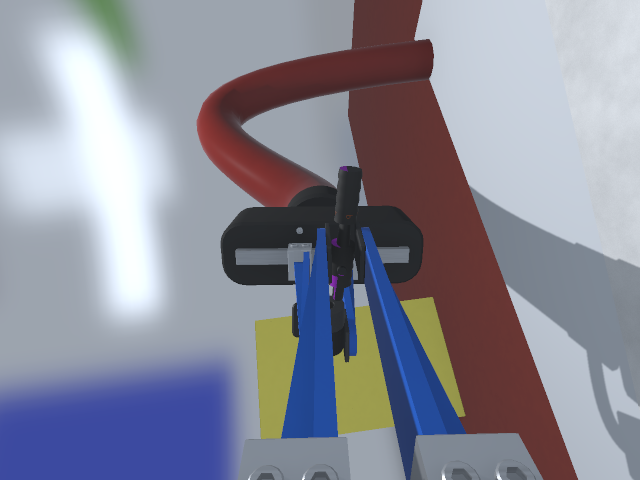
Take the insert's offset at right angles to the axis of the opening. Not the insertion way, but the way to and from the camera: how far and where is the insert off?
2.1 mm too far from the camera

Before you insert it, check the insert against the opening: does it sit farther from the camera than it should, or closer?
Farther

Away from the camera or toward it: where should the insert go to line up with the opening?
Toward it

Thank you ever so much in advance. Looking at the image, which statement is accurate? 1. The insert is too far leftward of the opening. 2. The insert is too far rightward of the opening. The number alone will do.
2

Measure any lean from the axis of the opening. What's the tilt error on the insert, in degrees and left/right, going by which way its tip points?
4° left
